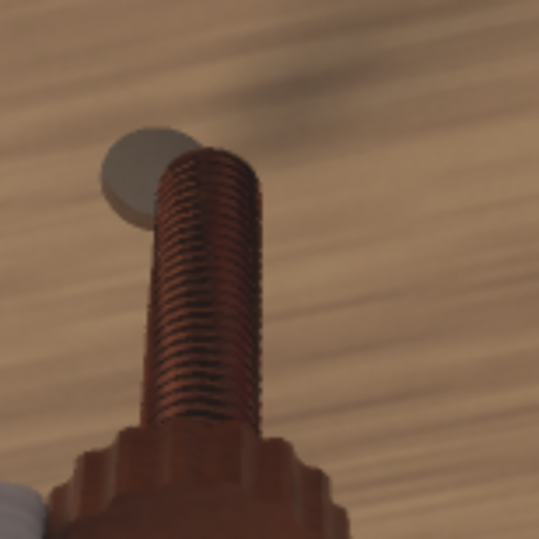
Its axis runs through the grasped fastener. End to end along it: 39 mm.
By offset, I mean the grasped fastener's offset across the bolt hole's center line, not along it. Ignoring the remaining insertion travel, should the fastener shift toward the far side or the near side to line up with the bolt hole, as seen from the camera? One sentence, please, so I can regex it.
It should shift toward the far side.
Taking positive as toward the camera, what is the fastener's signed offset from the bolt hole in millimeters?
+2 mm
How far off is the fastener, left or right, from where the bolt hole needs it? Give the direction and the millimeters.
3 mm right
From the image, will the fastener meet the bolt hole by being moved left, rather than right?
Yes
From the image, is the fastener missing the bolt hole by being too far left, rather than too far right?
No
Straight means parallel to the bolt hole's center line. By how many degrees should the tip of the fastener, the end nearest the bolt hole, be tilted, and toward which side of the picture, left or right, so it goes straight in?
3° to the right
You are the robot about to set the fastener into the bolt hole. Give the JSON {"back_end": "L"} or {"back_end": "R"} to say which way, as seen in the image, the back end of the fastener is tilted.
{"back_end": "R"}
